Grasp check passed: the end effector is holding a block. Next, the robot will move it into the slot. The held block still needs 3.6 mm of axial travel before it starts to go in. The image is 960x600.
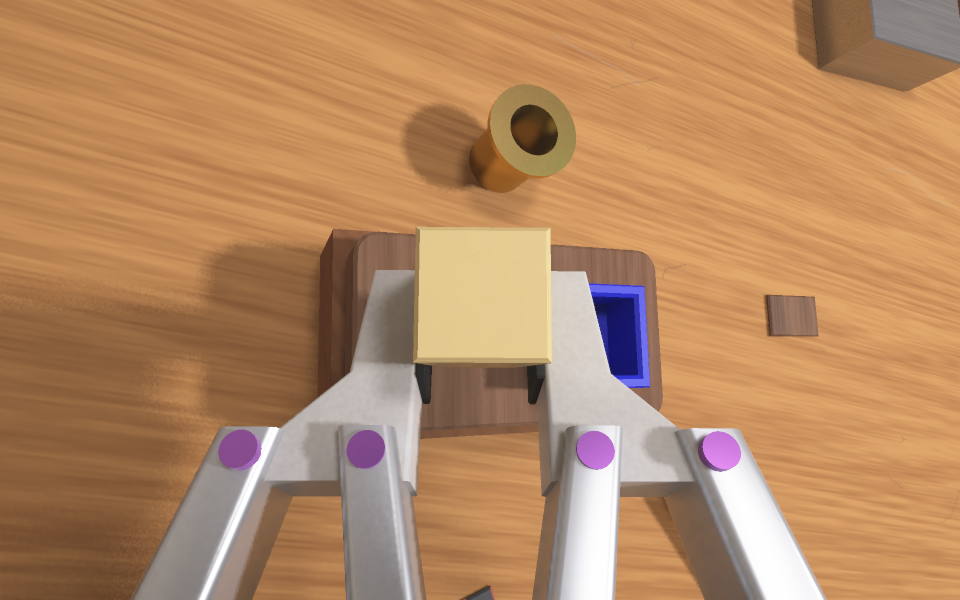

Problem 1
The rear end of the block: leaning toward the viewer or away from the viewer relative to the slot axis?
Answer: Toward

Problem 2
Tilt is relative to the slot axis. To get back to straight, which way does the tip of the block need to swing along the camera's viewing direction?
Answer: Toward the camera

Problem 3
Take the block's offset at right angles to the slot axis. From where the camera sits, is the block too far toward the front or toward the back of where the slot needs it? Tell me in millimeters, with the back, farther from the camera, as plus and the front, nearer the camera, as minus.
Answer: -30.9 mm

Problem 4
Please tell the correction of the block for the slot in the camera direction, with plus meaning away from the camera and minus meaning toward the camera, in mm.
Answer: +30.9 mm

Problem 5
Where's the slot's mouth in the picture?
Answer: (604, 335)

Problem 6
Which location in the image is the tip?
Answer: (478, 329)

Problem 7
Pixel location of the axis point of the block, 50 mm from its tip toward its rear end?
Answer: (482, 294)

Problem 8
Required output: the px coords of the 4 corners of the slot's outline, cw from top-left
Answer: (568, 294), (635, 297), (640, 375), (571, 376)

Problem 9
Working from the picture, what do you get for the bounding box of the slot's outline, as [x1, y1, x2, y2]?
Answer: [568, 294, 640, 376]

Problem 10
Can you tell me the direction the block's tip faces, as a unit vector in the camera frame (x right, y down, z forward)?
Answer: [-0.01, 0.13, 0.99]

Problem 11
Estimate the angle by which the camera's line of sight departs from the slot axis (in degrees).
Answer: 34°

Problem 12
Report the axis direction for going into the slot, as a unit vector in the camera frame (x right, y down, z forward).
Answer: [-0.36, 0.13, 0.92]

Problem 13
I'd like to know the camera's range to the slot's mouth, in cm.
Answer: 12.9 cm

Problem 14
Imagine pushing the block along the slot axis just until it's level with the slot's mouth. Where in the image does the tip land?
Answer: (472, 330)

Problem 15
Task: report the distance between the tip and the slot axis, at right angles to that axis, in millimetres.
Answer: 31.3 mm
